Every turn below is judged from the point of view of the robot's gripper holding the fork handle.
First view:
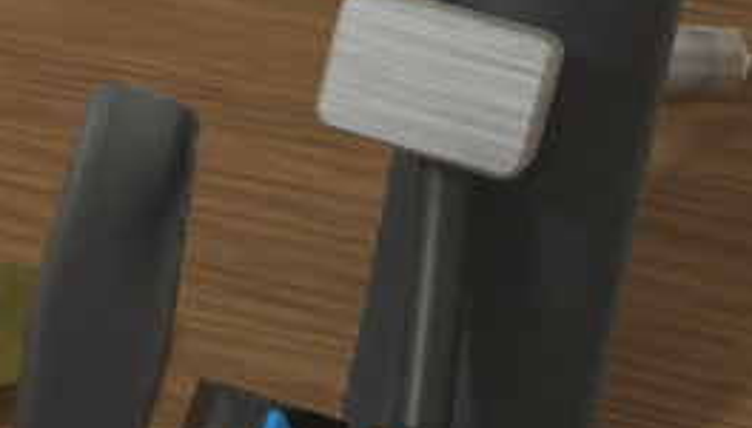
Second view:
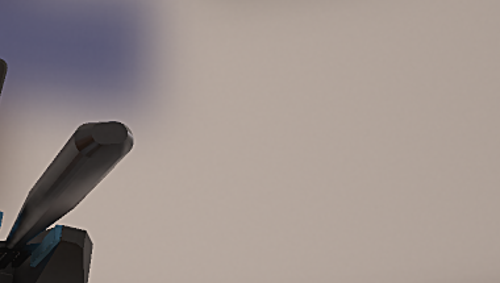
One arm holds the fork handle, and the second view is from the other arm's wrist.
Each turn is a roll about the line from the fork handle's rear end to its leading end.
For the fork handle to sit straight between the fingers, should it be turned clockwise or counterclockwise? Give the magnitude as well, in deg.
19° counterclockwise

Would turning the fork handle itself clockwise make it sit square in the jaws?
no
